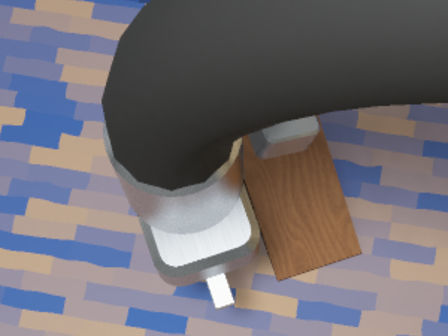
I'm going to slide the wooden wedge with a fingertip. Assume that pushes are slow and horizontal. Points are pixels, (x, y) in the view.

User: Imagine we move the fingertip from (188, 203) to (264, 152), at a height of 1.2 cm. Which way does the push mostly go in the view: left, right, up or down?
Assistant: right

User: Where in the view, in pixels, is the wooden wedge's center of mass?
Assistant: (290, 181)

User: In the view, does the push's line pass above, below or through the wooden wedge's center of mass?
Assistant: Above it

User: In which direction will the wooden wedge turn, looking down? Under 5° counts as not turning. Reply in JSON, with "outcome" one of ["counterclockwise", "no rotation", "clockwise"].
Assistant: {"outcome": "clockwise"}
